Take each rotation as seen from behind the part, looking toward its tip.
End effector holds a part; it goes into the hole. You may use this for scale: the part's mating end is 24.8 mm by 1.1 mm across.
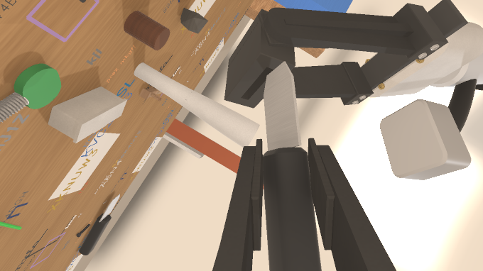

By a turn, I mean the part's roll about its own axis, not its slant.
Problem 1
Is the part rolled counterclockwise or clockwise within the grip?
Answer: clockwise
